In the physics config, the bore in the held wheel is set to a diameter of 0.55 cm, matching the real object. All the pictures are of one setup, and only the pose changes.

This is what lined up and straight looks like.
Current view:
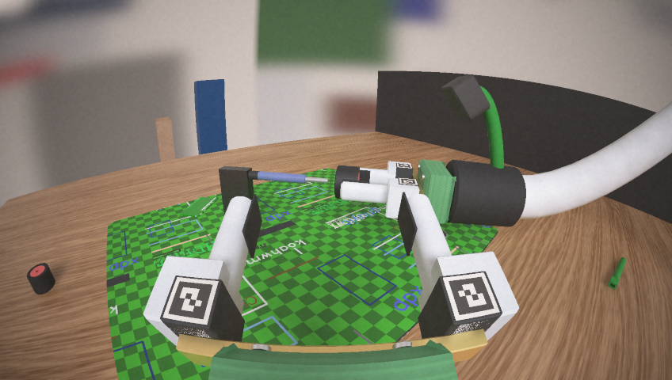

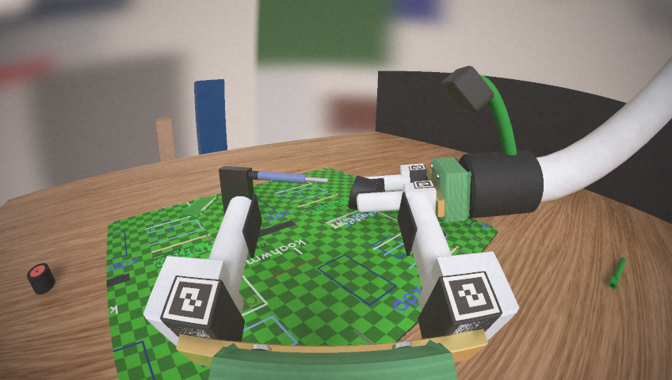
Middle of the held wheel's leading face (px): x=352, y=191
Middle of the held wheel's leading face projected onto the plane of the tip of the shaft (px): x=326, y=189
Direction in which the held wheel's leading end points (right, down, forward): [-0.95, -0.26, 0.15]
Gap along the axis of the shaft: 25.1 mm

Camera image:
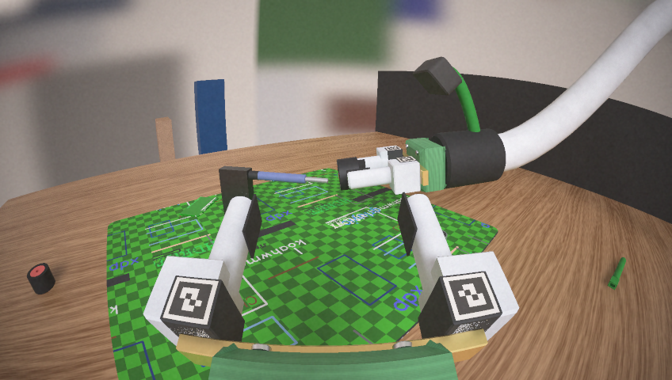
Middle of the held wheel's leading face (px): x=338, y=175
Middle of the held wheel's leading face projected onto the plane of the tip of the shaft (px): x=331, y=174
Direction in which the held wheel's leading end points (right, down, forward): [-0.99, 0.14, 0.00]
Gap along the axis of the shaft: 7.7 mm
